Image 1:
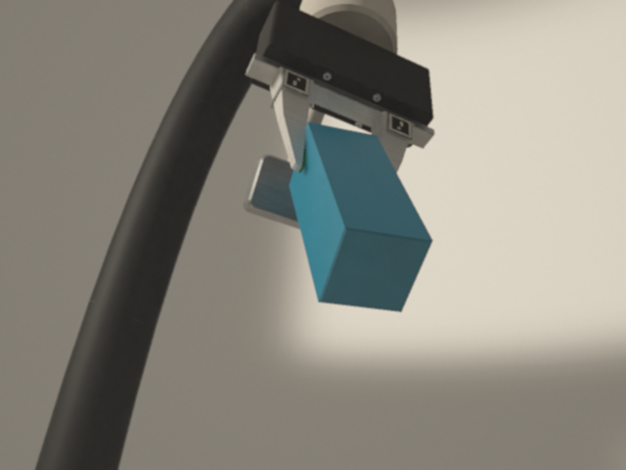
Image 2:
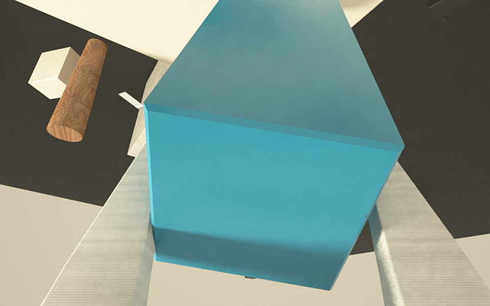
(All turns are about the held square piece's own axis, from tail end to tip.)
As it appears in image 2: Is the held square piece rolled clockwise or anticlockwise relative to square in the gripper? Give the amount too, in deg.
clockwise, 9 degrees
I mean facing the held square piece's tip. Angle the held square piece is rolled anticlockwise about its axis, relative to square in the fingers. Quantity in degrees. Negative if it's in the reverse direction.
9
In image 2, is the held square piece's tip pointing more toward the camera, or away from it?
away
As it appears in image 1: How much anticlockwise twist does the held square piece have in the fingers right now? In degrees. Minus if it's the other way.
9
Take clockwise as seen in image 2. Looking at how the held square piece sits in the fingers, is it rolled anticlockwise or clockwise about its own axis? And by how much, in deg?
clockwise, 9 degrees
